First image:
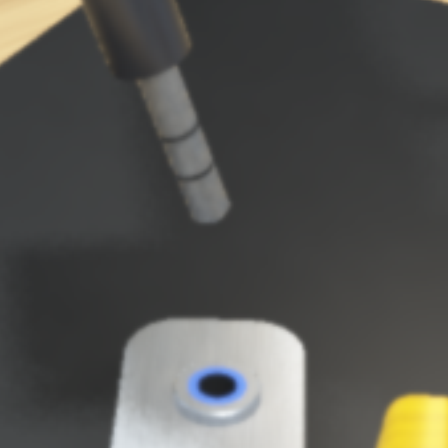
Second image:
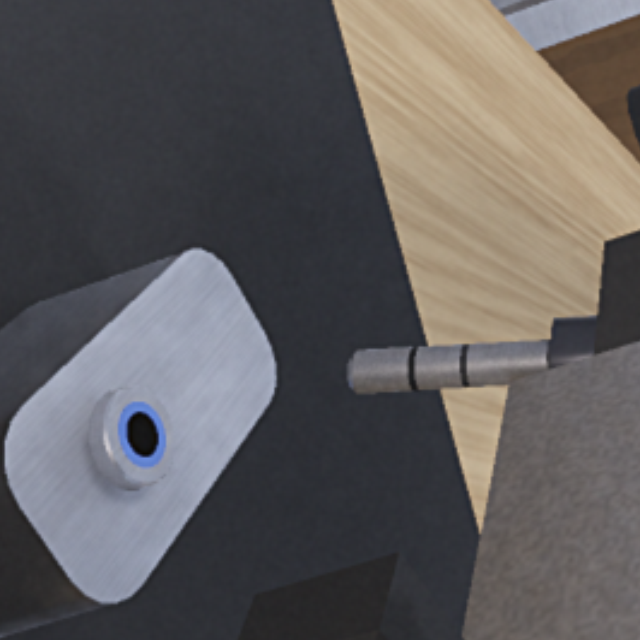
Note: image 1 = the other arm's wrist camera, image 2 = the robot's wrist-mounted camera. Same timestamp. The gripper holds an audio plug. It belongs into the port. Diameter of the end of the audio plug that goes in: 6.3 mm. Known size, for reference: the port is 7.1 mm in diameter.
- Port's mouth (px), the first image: (217, 385)
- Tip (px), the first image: (212, 214)
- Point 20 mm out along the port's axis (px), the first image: (216, 292)
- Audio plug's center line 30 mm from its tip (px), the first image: (149, 55)
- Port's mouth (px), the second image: (142, 434)
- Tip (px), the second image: (352, 372)
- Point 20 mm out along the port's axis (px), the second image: (259, 396)
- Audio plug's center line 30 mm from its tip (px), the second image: (556, 360)
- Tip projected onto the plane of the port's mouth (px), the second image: (143, 439)
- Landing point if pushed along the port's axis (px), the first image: (213, 384)
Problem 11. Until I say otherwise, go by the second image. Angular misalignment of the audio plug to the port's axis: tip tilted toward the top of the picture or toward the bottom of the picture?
Up
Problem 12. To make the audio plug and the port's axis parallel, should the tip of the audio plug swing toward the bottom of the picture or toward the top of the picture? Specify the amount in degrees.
Down, 14.7°
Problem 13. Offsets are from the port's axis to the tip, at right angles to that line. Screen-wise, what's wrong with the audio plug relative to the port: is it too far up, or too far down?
It's too far down on the screen.
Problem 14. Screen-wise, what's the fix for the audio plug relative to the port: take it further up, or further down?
Take it further up on the screen.
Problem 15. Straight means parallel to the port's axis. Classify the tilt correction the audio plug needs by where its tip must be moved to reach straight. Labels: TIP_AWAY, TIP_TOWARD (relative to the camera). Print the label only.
TIP_AWAY
